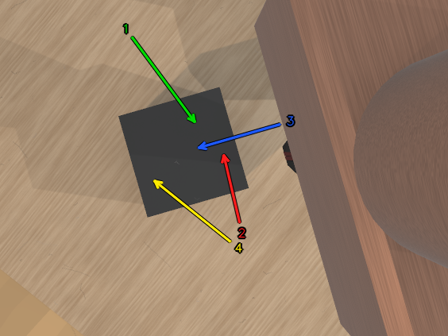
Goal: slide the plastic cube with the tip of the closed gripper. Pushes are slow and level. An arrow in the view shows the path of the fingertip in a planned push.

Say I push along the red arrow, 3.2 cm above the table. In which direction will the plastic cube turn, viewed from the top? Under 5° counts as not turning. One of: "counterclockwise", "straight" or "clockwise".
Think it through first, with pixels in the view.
The push goes from [239, 222] to [223, 155].
In the view, it goes mostly up.
The center of mass is at [184, 152].
The push's line passes right of the center of mass.
Pushing up, right of the center of mass, turns it counterclockwise.
Answer: counterclockwise
